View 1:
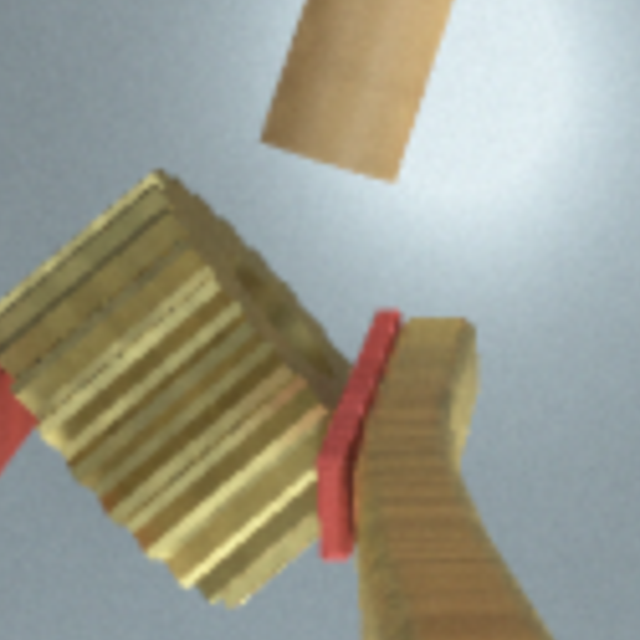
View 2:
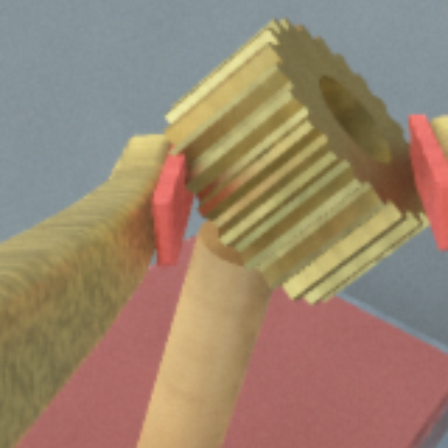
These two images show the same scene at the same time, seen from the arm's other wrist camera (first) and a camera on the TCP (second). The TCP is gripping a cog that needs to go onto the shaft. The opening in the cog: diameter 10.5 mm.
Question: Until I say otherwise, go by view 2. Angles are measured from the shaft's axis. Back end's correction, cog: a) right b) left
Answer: b
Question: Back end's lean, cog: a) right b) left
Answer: a
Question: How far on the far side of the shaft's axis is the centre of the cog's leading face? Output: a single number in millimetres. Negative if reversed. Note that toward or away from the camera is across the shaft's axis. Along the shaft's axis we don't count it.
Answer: -8.4
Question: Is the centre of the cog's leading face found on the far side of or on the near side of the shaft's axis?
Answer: Near side
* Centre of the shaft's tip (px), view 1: (327, 162)
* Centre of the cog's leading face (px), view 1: (280, 315)
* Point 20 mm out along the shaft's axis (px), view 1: (233, 449)
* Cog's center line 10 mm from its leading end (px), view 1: (159, 418)
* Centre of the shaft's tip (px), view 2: (242, 241)
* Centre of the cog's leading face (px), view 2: (252, 201)
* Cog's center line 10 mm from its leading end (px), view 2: (327, 141)
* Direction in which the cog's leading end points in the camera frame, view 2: [-0.73, 0.58, 0.36]
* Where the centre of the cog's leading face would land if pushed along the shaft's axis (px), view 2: (227, 281)
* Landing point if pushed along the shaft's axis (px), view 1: (329, 166)
